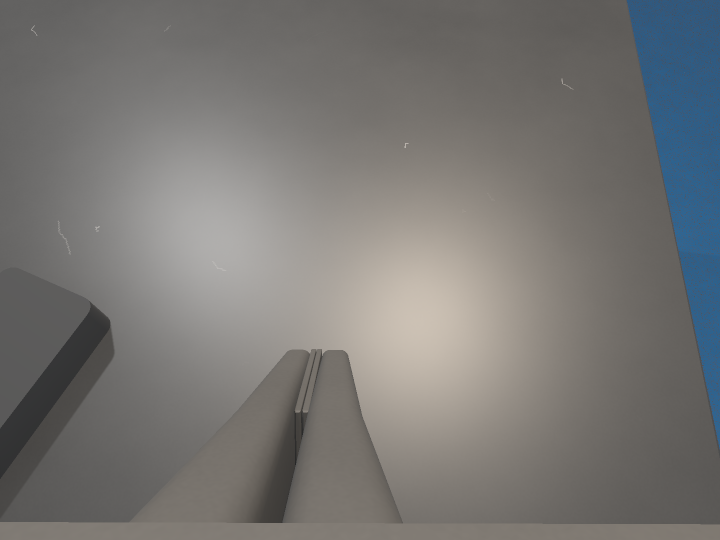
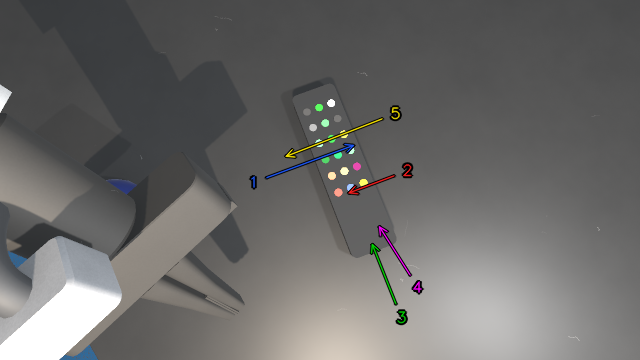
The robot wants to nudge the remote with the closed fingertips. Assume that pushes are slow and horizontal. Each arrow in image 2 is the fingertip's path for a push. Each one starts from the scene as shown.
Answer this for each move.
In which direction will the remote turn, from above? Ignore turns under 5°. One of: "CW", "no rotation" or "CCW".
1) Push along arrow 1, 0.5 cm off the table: CW
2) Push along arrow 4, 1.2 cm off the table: no rotation
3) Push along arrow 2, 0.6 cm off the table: CW
